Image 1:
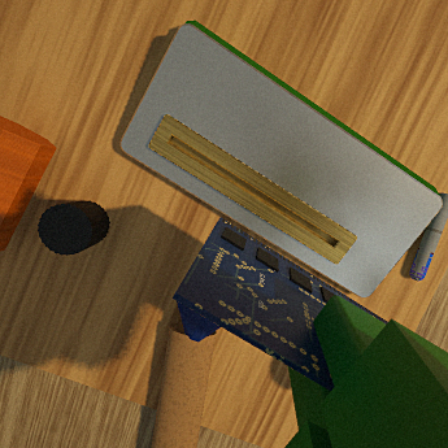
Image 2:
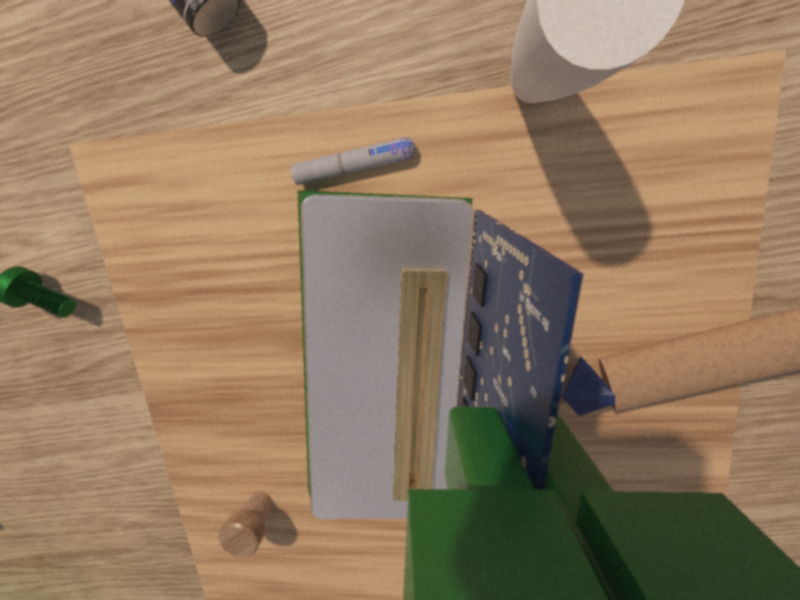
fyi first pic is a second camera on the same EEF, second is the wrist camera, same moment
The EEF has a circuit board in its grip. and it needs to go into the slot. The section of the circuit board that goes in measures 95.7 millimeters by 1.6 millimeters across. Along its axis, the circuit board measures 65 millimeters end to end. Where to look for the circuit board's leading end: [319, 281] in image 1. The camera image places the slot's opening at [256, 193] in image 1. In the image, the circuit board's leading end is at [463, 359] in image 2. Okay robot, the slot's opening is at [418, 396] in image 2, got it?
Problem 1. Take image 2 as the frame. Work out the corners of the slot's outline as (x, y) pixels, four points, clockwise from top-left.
[419, 289], [428, 289], [417, 488], [409, 488]
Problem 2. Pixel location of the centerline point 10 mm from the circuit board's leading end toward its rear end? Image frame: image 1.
[323, 292]
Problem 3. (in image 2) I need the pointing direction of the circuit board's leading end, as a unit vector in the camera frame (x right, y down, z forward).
[-0.06, -0.34, 0.94]
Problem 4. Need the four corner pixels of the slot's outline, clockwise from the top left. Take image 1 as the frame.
[172, 135], [338, 241], [333, 247], [168, 142]
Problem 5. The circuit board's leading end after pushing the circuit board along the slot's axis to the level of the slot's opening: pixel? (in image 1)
[306, 247]
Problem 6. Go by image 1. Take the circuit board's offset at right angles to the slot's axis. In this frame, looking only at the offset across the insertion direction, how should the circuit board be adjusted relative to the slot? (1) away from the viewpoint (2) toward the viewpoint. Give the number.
2
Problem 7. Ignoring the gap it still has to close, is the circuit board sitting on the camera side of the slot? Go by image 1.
No
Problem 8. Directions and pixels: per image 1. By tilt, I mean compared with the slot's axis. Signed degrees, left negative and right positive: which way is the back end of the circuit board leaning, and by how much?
-2°
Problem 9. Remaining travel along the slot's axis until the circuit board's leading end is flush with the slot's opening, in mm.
41 mm
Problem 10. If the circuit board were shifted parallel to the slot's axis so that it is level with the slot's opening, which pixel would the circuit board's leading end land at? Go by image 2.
[445, 316]
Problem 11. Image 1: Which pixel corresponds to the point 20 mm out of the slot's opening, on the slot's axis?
[255, 202]
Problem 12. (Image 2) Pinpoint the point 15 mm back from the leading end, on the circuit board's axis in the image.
[473, 383]
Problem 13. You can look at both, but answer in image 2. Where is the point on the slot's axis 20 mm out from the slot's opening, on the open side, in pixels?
[422, 422]
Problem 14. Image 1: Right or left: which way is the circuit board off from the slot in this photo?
It's off to the right.
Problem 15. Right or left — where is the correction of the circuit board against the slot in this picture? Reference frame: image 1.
Left
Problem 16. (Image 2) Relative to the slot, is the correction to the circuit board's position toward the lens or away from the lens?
Away from the lens
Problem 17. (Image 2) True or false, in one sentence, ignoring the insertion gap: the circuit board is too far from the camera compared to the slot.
False, it is not too far from the camera.
